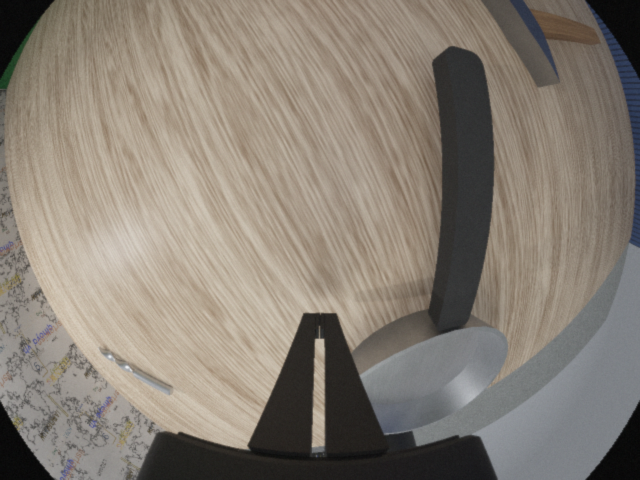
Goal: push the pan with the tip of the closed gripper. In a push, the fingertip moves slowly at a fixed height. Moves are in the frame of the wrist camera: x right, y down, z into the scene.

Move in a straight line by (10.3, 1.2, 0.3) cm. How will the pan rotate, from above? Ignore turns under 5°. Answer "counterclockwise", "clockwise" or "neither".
clockwise
